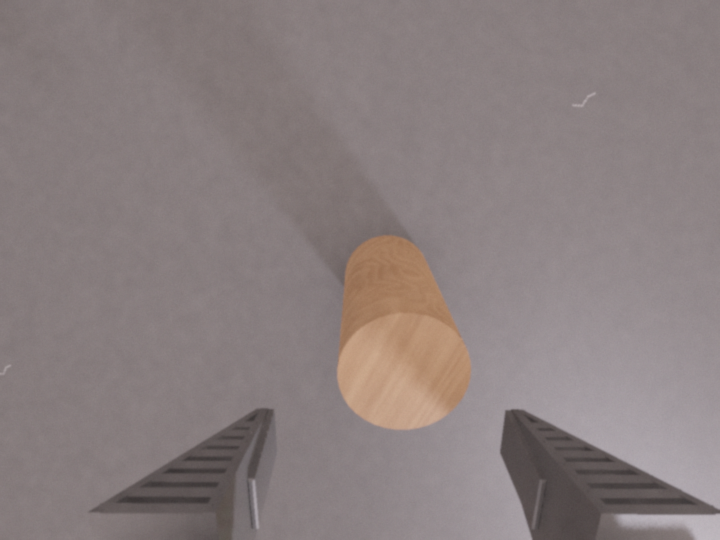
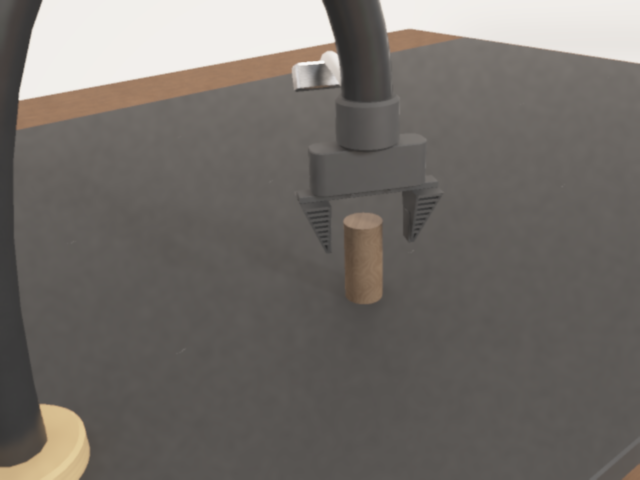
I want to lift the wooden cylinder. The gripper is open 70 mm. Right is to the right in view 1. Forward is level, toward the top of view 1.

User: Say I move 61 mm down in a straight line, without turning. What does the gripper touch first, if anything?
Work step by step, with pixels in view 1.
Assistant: Path of the gripper's tip: [389, 430] to [380, 338]
Height above the table: 69 mm to 8 mm
After 42 mm, the body of the gripper hits the wooden cylinder at [406, 427].
Answer: The wooden cylinder
